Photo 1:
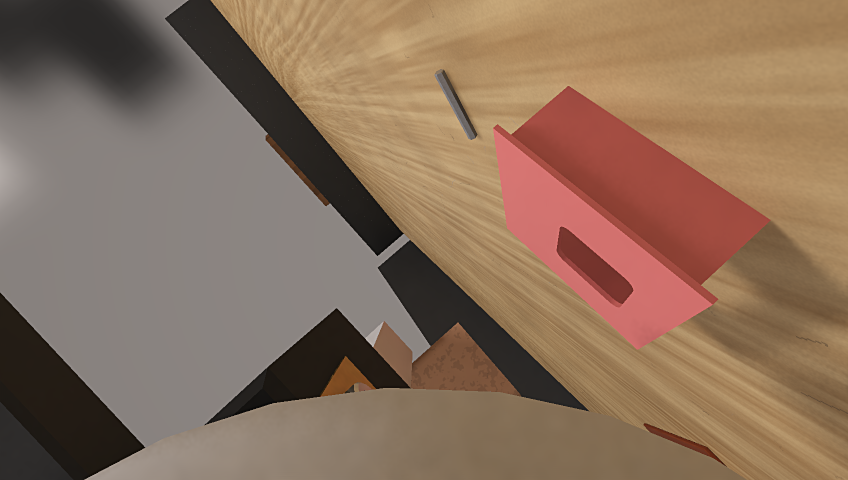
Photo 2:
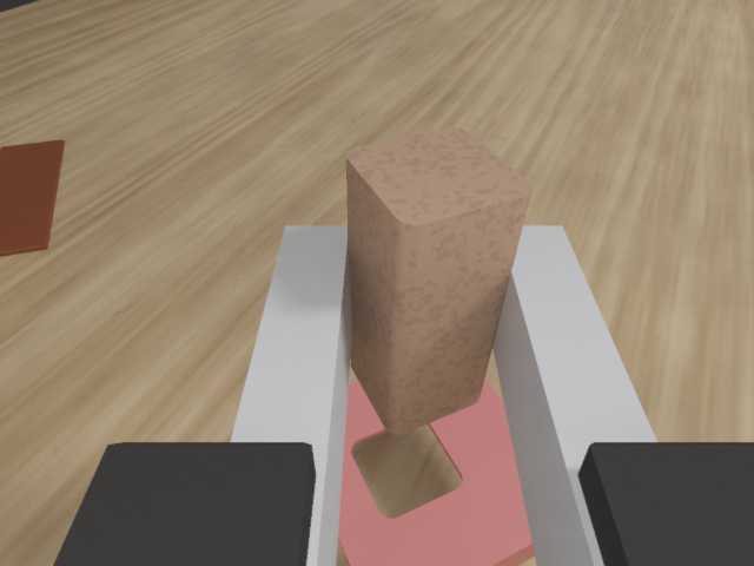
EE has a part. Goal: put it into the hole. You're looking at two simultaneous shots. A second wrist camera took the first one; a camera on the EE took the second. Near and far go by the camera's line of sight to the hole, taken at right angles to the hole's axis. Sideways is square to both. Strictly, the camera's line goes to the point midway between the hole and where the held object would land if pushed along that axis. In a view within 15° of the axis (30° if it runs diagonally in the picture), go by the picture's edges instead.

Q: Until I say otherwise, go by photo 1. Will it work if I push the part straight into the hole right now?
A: Yes. It's lined up and straight, so push it straight in.
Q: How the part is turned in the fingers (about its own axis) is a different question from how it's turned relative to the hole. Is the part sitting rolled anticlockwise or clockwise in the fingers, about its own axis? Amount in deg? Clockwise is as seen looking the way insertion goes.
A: 26 degrees anticlockwise
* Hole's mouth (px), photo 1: (590, 268)
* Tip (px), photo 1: (490, 360)
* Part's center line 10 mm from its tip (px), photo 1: (462, 385)
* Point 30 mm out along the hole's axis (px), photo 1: (508, 342)
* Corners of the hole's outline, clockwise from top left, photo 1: (560, 222), (636, 287), (617, 309), (556, 253)
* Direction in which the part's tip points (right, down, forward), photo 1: [0.76, -0.65, 0.07]
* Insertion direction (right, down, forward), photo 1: [0.76, -0.65, 0.07]
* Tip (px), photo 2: (414, 378)
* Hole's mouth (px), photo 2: (405, 463)
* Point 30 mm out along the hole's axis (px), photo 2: (413, 396)
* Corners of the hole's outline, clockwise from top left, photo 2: (346, 444), (423, 413), (467, 484), (385, 523)
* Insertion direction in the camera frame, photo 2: [-0.03, 0.73, 0.69]
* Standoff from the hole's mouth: 36.6 mm
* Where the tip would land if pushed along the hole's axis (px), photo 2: (404, 464)
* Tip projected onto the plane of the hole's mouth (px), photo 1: (591, 269)
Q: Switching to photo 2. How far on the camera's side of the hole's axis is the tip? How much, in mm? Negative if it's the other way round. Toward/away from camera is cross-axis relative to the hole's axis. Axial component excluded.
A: 0.3
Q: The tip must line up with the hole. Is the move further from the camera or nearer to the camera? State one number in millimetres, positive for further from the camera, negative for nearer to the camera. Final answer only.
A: 0.3
